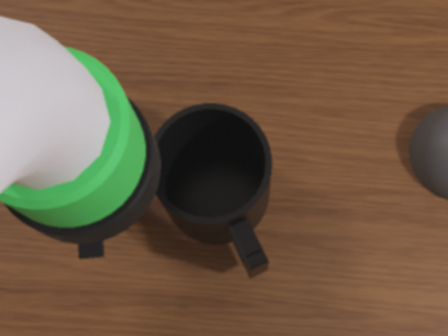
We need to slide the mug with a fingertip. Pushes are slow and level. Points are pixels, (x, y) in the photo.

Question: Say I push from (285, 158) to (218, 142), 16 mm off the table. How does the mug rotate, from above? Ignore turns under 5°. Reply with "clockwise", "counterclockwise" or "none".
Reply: counterclockwise
